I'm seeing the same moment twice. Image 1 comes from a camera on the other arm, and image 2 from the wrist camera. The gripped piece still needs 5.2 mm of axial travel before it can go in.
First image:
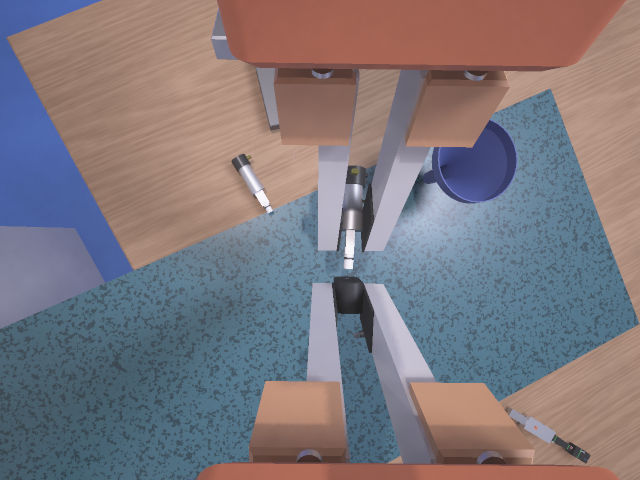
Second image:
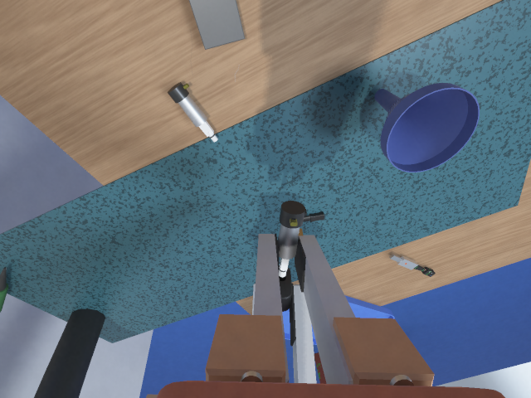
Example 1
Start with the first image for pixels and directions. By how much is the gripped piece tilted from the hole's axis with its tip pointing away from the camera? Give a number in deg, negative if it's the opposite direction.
-5
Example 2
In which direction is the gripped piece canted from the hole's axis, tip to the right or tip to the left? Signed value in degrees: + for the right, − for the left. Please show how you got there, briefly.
Tip at x=348, y=268
50 mm back along its center line: x=353, y=178
If it were straight, that would be at x=349, y=176
The difference has a component of 4.0 px to the right
At about 1.83 px/mm, that's 4.0 / 1.83 = 2.2 mm
Its back end leans asin(2.2 / 50) = 3° that way, so its tip points to the left
Final answer: -3
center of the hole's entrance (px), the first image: x=348, y=278
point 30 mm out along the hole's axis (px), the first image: x=348, y=223
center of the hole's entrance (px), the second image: x=281, y=277
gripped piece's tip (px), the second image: x=282, y=274
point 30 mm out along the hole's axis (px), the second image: x=285, y=248
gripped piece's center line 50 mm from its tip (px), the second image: x=291, y=215
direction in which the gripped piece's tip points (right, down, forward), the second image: [-0.08, 0.84, 0.54]
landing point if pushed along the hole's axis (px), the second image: x=281, y=279
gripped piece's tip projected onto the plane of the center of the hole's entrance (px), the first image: x=348, y=278
